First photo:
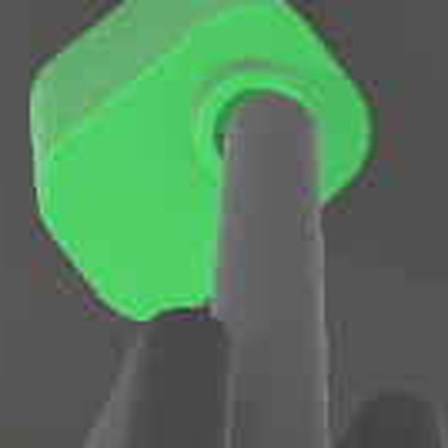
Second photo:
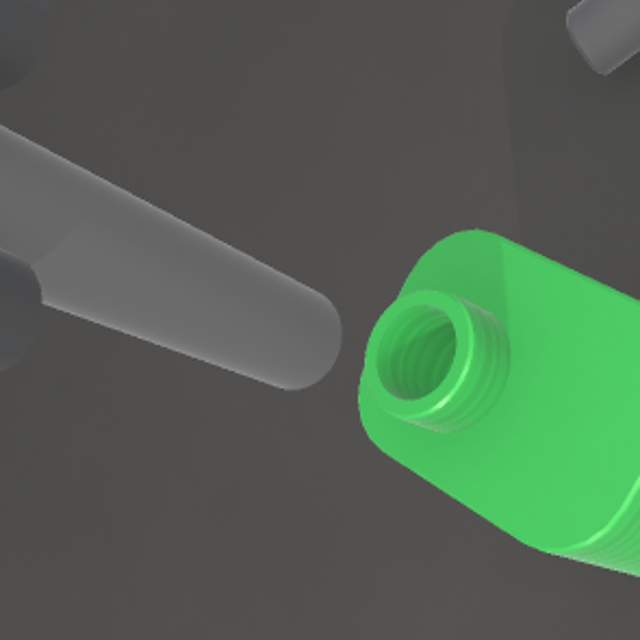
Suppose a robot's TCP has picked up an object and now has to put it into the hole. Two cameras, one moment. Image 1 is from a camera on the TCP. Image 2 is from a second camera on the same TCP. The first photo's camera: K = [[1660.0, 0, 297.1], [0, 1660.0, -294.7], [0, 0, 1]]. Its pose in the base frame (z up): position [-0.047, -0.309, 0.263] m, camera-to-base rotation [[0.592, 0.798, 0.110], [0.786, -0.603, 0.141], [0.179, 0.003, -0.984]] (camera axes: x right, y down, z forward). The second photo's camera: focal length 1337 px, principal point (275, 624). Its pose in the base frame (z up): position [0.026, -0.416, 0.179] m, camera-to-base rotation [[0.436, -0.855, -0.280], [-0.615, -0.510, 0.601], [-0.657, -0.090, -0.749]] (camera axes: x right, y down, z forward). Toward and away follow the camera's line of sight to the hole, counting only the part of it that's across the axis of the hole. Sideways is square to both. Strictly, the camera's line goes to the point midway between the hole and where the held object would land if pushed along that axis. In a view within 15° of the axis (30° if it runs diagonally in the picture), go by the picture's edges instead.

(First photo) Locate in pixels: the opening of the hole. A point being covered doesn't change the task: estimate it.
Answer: (257, 132)
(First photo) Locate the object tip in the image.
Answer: (271, 134)
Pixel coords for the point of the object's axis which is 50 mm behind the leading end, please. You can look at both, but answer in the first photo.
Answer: (265, 393)
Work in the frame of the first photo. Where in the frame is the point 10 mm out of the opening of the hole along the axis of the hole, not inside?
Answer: (270, 153)
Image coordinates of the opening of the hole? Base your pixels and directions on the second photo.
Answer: (415, 352)
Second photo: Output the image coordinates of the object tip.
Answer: (298, 340)
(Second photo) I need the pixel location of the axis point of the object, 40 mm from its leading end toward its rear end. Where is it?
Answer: (83, 246)
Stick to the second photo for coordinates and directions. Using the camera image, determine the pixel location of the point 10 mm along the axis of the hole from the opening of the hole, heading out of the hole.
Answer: (363, 330)
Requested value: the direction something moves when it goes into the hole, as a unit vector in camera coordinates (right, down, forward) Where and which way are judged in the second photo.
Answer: [0.66, 0.09, 0.75]
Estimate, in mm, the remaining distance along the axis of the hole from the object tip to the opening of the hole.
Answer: 16.7 mm
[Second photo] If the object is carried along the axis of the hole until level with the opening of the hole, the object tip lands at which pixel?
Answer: (390, 376)
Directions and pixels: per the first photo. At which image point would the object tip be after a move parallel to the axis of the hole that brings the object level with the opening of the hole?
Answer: (250, 100)
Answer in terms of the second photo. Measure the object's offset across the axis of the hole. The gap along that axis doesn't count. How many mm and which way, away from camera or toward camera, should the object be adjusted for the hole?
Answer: 2.2 mm toward the camera.
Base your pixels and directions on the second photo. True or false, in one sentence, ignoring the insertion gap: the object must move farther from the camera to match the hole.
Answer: False, it must not move farther from the camera.
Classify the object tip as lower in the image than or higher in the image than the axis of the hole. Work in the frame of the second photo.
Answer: Lower
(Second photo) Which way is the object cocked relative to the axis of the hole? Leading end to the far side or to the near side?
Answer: Far side
